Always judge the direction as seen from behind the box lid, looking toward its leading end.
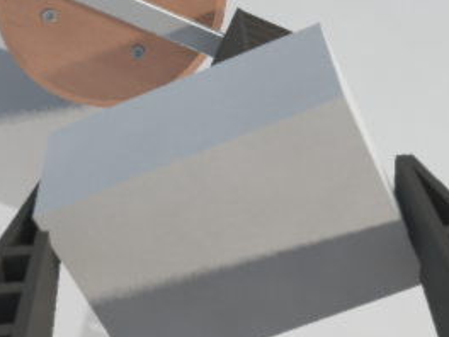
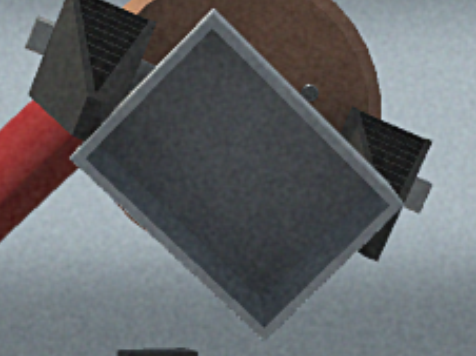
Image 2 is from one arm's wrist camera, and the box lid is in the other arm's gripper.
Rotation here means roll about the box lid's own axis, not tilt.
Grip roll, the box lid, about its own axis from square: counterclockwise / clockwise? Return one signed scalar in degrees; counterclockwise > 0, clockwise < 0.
+22
